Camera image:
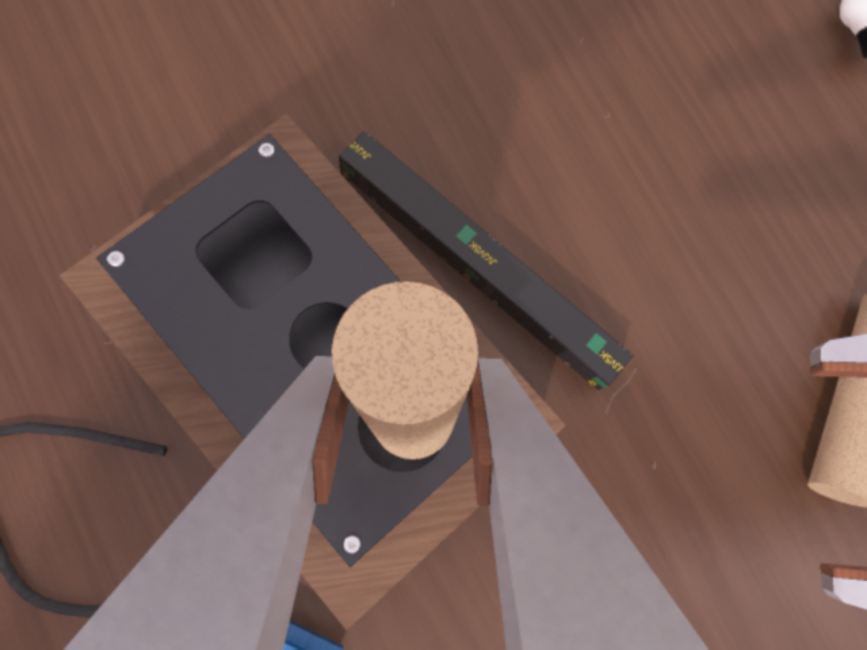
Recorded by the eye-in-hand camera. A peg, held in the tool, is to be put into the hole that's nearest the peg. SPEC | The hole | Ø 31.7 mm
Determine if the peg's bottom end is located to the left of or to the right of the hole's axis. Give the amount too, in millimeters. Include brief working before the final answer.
Tip at (413, 417), hole at (402, 426)
Gap along the axis ≈ 15.2 mm
Pushed straight in, it lands at (410, 421)
Its miss has a component of 8.1 px to the right
Scale that way ≈ 2.82 px/mm
Offset = 8.1 / 2.82 = 2.9 mm
Answer: right, 2.9 mm
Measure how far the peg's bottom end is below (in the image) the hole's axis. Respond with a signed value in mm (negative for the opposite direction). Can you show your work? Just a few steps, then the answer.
Tip at (413, 417), hole at (402, 426)
Gap along the axis ≈ 15.2 mm
Pushed straight in, it lands at (410, 421)
Its miss has a component of 5.2 px toward the top of the picture
Scale that way ≈ 2.84 px/mm
Offset = 5.2 / 2.84 = 1.8 mm
Answer: -1.8
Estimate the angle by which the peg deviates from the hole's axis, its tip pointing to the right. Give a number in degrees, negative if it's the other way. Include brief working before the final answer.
Tip at (413, 417)
50 mm back along its center line: (410, 394)
If it were straight, that would be at (423, 399)
The difference has a component of 13.1 px to the left
At about 3.81 px/mm, that's 13.1 / 3.81 = 3.4 mm
Its back end leans asin(3.4 / 50) = 4° that way, so its tip points to the right
Answer: 4
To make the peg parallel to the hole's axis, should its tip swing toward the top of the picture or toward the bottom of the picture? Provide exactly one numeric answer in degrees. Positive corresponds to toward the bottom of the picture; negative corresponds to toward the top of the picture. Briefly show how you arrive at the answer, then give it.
Tip at (413, 417)
50 mm back along its center line: (410, 394)
If it were straight, that would be at (423, 399)
The difference has a component of 5.4 px toward the top of the picture
At about 3.8 px/mm, that's 5.4 / 3.8 = 1.4 mm
Its back end leans asin(1.4 / 50) = 2° that way, so its tip points toward the bottom of the picture
Answer: -2
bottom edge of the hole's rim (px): (402, 472)
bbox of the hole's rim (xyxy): [357, 382, 446, 471]
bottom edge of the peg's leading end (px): (412, 458)
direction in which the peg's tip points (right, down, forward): [-0.01, 0.25, 0.97]
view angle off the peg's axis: 7 degrees
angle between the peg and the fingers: 39 degrees
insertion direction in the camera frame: [-0.08, 0.22, 0.97]
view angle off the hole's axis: 5 degrees
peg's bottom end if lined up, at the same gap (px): (404, 422)
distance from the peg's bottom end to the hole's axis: 3.4 mm
